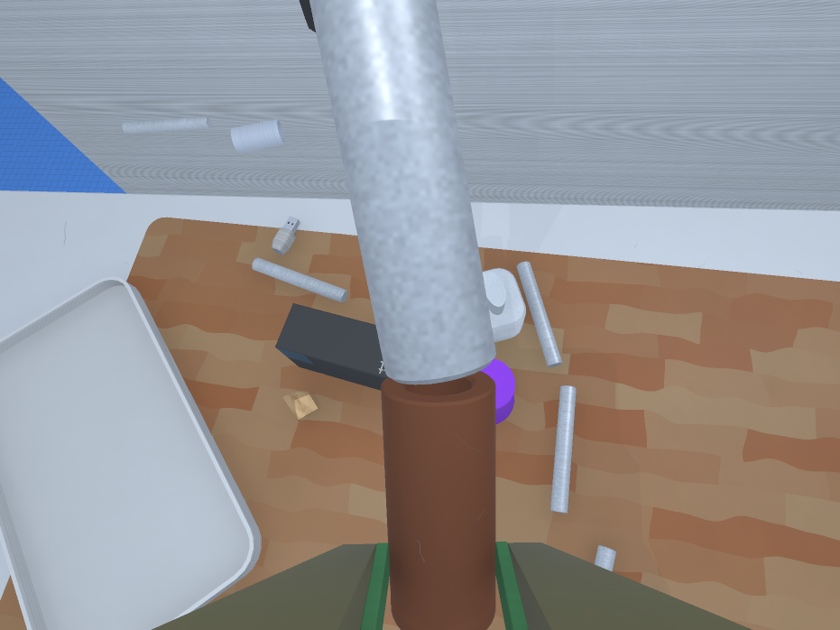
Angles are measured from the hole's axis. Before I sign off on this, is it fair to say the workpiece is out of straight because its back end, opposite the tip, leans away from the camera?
Yes

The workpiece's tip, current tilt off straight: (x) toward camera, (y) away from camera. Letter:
x

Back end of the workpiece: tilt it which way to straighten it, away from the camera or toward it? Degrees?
Toward the camera, 2.6°

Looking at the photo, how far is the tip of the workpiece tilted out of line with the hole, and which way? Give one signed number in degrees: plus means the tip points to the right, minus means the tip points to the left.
9.1°

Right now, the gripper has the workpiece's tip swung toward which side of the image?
Right

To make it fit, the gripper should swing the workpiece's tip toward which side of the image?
Left

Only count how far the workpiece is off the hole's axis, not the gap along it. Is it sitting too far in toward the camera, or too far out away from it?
Too far in toward the camera

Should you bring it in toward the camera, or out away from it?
Out away from it

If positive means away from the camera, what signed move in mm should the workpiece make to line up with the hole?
+29.3 mm
